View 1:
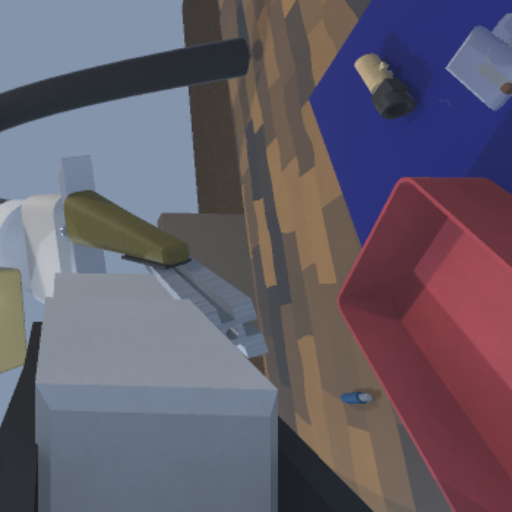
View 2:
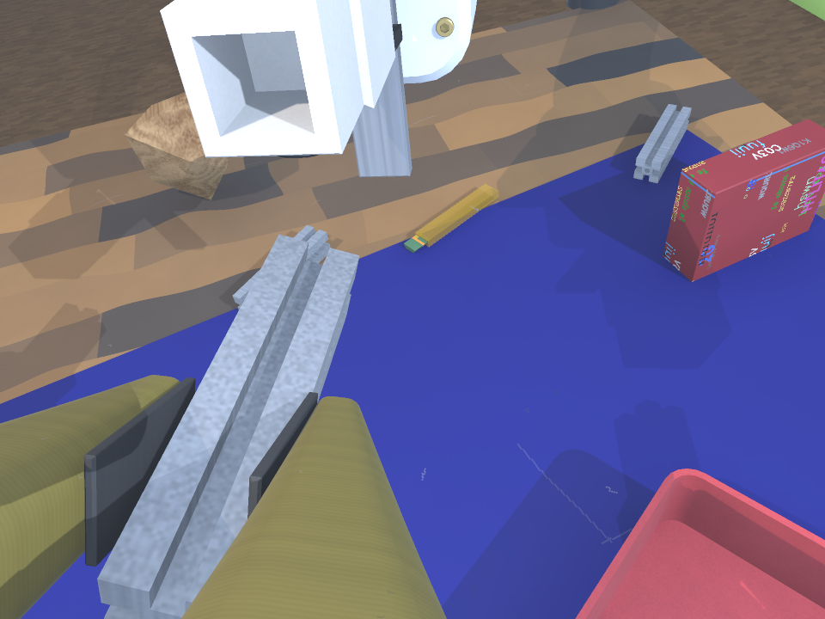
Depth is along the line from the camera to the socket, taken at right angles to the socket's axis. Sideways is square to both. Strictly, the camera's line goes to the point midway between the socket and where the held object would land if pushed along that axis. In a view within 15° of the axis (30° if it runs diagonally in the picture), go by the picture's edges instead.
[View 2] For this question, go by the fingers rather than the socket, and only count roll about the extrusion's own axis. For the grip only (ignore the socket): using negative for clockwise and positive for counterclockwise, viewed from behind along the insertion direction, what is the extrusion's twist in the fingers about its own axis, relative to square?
-10°
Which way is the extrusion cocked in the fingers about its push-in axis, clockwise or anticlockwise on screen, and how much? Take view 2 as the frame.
clockwise, 10°
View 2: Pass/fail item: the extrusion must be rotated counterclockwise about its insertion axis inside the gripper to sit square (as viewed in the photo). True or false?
True
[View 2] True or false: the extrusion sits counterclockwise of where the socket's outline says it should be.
False.
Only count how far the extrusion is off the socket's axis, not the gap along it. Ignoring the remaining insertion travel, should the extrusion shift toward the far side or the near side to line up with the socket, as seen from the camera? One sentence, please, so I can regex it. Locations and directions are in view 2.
It should shift toward the near side.
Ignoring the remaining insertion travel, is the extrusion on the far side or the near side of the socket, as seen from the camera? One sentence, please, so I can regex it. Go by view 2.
It is on the far side.
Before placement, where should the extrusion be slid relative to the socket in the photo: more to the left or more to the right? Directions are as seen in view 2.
It should be slid more to the left.
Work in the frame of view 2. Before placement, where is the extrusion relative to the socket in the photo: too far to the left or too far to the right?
It's too far to the right.
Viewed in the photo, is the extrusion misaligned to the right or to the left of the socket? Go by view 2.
Right
